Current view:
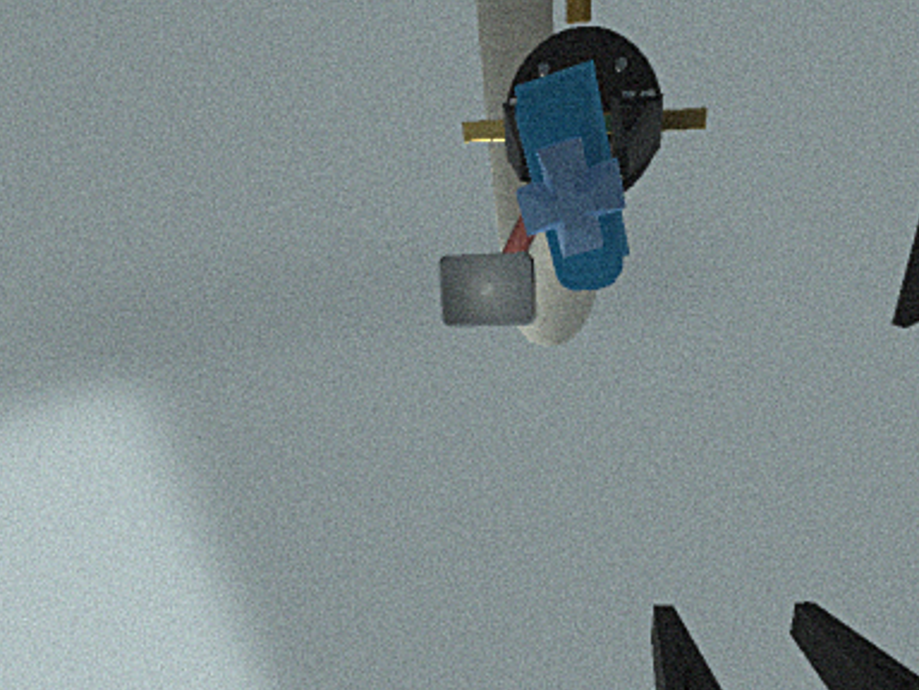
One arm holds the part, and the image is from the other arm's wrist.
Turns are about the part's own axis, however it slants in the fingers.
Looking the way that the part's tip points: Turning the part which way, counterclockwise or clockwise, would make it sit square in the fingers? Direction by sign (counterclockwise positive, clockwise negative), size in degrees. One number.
12.8

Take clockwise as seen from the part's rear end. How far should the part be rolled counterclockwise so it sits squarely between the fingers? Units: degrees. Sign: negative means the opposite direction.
12.8

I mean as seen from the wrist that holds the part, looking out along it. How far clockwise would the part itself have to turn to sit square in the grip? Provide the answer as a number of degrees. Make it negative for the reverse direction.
-12.8

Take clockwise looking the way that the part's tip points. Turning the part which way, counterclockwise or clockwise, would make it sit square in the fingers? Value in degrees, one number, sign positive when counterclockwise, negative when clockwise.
12.8
